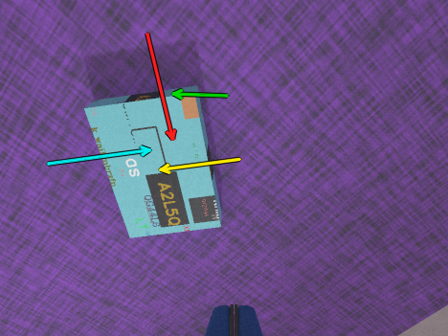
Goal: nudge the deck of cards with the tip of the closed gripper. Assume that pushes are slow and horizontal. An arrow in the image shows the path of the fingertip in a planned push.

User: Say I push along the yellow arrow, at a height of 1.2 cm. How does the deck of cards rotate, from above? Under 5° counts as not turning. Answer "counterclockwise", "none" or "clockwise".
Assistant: none
